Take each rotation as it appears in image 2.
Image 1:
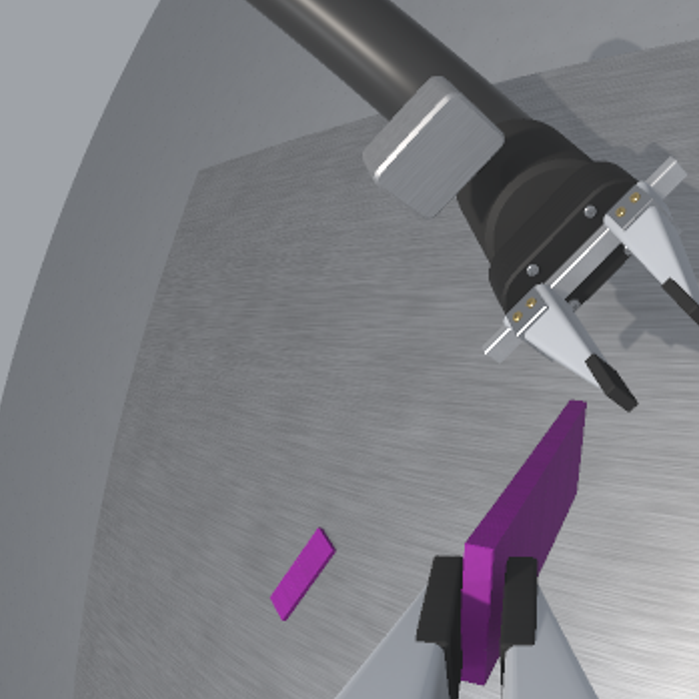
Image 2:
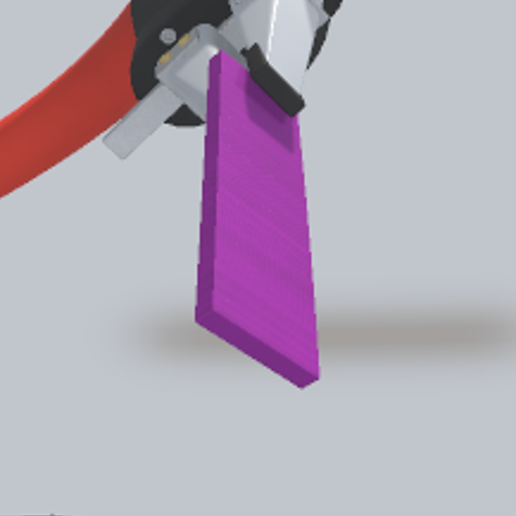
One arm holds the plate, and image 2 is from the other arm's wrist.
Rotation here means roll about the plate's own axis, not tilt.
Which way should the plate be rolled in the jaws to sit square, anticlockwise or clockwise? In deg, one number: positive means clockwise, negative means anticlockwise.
5
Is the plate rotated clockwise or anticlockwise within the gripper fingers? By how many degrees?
Anticlockwise, 5°
